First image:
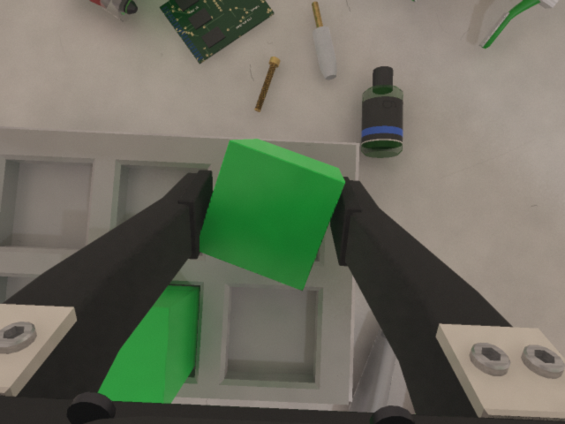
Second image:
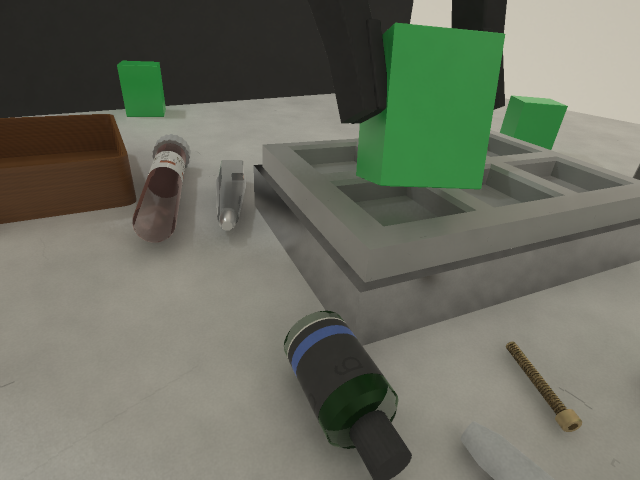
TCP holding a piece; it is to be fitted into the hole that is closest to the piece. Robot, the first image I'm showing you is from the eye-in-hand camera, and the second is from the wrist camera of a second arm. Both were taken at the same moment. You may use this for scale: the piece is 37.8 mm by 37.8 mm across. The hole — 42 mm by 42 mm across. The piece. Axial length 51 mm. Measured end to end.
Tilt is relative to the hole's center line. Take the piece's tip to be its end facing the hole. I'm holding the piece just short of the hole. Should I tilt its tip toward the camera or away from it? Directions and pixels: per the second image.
Away from the camera.

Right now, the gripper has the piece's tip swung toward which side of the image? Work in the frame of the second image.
Right

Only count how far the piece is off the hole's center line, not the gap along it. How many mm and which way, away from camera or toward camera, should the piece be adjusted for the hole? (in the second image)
8.9 mm away from the camera.

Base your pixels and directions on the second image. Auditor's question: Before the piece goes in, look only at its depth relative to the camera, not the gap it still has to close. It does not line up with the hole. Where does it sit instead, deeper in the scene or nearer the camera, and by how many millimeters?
Nearer the camera, 8.9 mm

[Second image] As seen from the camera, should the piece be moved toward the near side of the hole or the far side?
far

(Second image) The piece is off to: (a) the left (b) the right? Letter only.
b
